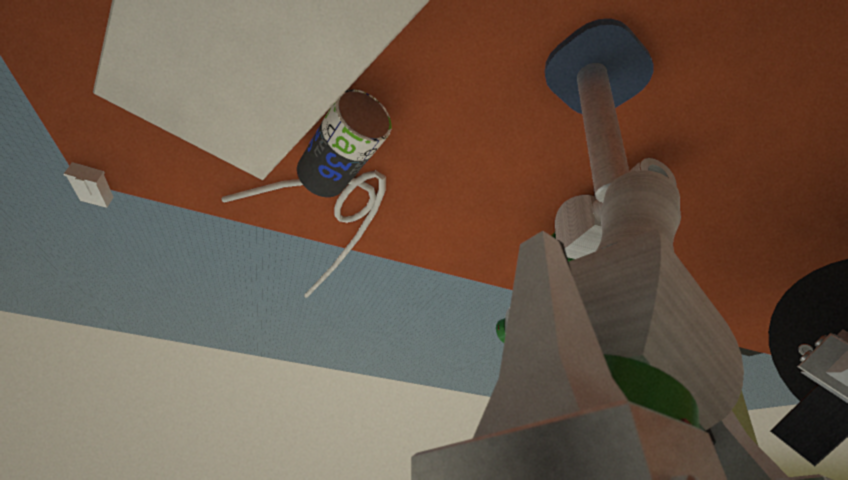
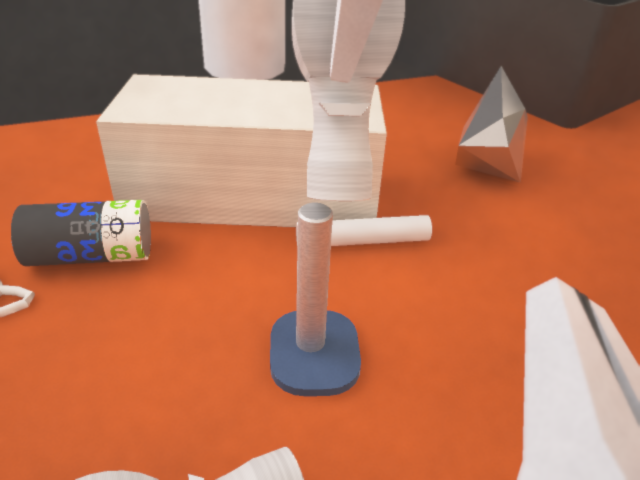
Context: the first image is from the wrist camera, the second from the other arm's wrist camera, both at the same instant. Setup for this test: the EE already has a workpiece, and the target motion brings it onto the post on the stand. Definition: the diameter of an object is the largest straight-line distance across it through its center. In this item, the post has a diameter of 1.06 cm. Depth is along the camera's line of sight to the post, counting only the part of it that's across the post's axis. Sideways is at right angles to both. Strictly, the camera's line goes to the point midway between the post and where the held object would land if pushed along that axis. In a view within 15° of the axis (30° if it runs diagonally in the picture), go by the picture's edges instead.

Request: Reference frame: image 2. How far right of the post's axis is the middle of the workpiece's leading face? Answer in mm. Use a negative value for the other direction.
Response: 6.8

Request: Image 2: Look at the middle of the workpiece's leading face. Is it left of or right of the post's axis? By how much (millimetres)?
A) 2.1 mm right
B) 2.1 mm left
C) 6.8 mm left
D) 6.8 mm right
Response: D

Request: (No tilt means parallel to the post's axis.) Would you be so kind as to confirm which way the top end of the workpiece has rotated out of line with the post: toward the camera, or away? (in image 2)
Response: Away

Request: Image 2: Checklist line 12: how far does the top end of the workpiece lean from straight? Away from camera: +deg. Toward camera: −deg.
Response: 26°

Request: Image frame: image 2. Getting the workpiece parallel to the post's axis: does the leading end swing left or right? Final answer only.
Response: left

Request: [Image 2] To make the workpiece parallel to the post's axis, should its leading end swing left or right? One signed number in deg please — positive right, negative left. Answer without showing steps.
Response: -2

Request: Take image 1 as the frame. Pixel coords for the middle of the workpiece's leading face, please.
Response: [640, 199]

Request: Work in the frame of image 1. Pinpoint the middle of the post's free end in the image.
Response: [614, 194]

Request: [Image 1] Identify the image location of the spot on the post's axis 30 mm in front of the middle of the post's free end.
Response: [631, 283]

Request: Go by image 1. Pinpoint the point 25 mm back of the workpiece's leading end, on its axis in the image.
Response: [634, 252]

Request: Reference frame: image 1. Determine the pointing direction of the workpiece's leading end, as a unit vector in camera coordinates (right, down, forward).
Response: [0.43, -0.59, 0.69]

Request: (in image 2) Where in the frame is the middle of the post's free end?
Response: [315, 210]

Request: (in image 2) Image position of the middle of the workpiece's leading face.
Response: [339, 197]

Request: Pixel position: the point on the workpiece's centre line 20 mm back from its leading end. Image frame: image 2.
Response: [340, 128]

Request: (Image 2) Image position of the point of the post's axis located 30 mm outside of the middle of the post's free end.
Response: [319, 118]

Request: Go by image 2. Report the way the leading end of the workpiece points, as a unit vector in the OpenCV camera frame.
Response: [-0.02, 0.98, 0.19]

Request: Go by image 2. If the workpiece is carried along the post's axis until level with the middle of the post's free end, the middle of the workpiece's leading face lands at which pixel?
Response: [338, 212]

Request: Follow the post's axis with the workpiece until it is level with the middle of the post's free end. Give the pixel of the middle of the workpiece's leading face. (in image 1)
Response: [637, 185]
